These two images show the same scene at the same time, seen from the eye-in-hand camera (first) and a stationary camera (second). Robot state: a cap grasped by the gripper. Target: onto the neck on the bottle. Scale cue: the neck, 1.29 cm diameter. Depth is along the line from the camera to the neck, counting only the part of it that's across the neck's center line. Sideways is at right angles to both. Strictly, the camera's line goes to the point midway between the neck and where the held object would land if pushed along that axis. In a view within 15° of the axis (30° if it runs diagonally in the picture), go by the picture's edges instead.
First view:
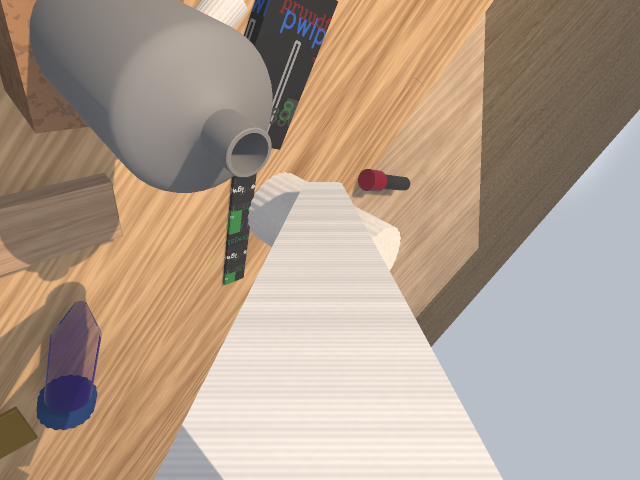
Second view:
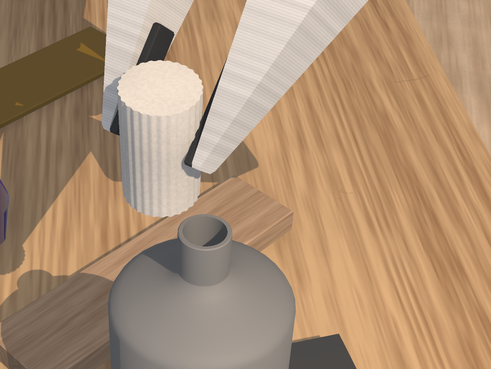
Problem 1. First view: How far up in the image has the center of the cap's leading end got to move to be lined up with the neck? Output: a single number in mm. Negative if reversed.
+6.0
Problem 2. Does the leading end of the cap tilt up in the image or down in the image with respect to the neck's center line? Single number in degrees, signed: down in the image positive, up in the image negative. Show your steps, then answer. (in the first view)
Leading end at x=276, y=206
10 mm back along its center line: x=304, y=223
If it were straight, that would be at x=301, y=227
The difference has a component of 5.3 px up in the image
At about 4.21 px/mm, that's 5.3 / 4.21 = 1.3 mm
Its tail end leans asin(1.3 / 10) = 7° that way, so its leading end points down in the image
Answer: +7
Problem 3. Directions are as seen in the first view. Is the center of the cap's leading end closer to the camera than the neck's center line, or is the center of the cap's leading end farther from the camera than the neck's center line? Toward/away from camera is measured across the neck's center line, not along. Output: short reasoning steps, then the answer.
The first view: leading end at x=276, y=206, neck at x=250, y=153
The second view: leading end at x=161, y=188, neck at x=205, y=231
Let g be the gap along the axis, d the offset away from the first view's camera, and s the offset downward in the first view
s ≈ 6.0 mm
In the first view it looks 12.7 mm out along the axis: 0.69 g + 0.72 d - 0.03 s = 12.7
In the second view it looks -10.6 mm across the axis (right is positive): -1.0 d - 0.03 s = -10.6
Solving: g = 7.8 mm, d = 10.4 mm
Answer: Farther
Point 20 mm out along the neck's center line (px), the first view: x=303, y=194
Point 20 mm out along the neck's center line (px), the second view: x=207, y=163
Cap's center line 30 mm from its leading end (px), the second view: x=160, y=91
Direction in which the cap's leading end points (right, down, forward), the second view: [-0.05, 0.69, 0.72]
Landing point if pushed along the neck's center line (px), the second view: x=161, y=213
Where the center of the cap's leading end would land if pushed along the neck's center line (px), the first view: x=258, y=191
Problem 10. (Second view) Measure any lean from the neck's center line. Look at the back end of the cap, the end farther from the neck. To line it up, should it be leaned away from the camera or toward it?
Away
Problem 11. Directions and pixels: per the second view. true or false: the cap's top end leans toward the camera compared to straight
true
